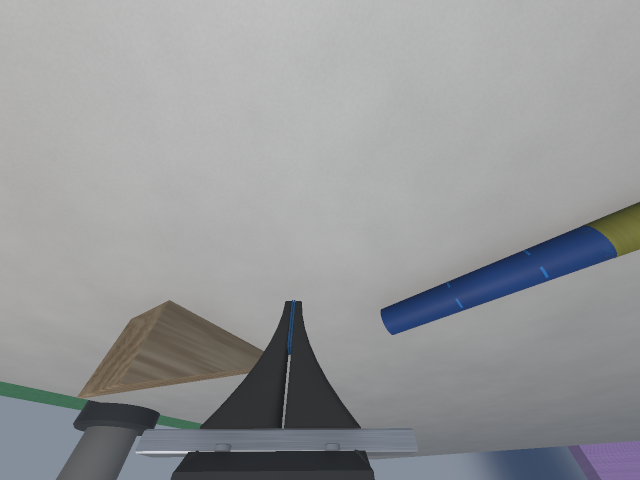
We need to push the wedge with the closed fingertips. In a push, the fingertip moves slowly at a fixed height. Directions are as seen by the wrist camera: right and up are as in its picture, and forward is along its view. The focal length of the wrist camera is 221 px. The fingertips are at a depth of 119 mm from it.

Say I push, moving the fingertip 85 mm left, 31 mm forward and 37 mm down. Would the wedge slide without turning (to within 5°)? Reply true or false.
false
